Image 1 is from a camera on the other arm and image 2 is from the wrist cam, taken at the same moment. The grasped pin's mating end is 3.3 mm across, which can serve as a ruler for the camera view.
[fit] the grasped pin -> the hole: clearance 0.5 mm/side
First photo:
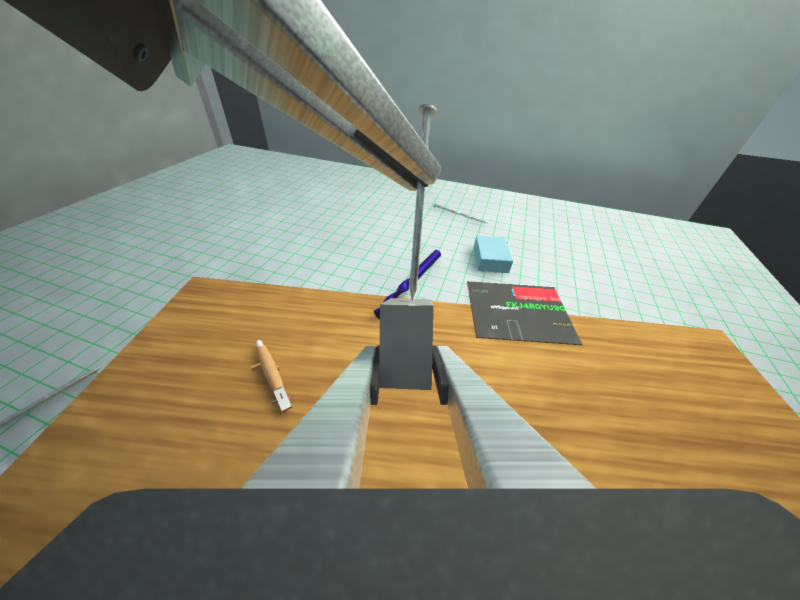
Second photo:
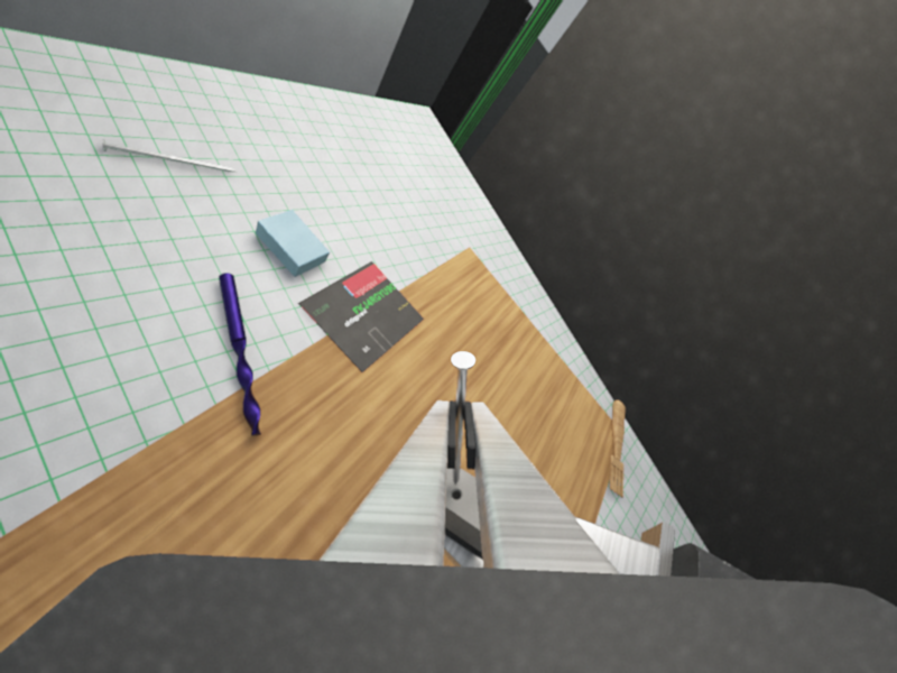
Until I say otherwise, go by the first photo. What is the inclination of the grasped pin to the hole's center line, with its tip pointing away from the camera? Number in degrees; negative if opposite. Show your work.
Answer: If it were straight, the grasped pin would be seen about 87° from end-on
It's seen about 86° from end-on
Its rear end leans 87 - 86 = 1° closer to the camera, so its tip points farther from the camera
So: 1
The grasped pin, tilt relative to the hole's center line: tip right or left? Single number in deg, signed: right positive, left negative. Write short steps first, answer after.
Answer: Tip at (412, 300)
50 mm back along its center line: (421, 177)
If it were straight, that would be at (414, 178)
The difference has a component of 7.4 px right
At about 2.46 px/mm, that's 7.4 / 2.46 = 3.0 mm
Its rear end leans asin(3.0 / 50) = 3° that way, so its tip points left
So: -3
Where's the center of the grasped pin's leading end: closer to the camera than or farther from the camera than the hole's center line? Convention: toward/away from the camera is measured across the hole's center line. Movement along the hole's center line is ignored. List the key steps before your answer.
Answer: The first photo: tip at (412, 300), hole at (403, 301)
The second photo: tip at (455, 484), hole at (456, 494)
Let g be the gap along the axis, d the offset away from the first photo's camera, and s the offset to the right in the first photo
s ≈ 3.6 mm
In the first photo it looks 0.4 mm out along the axis: 1.0 g + 0.06 d = 0.4
In the second photo it looks -0.4 mm across the axis (right is positive): -0.84 d + 0.54 s = -0.4
Solving: g = 0.2 mm, d = 2.8 mm
So: Farther
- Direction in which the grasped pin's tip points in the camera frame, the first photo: [-0.07, 0.99, 0.09]
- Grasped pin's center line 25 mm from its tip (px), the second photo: (457, 452)
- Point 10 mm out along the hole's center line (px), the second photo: (456, 483)
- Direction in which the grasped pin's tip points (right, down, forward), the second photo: [-0.01, 0.78, 0.62]
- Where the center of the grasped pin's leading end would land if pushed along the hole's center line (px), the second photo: (455, 484)
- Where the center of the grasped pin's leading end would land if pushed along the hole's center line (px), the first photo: (412, 300)
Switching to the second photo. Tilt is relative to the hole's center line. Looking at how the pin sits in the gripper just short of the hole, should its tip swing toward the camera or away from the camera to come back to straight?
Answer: Its tip should swing 2° away from the camera.
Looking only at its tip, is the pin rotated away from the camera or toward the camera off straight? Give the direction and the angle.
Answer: Toward the camera, 2°
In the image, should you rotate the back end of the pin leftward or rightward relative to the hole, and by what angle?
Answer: Leftward, 3°
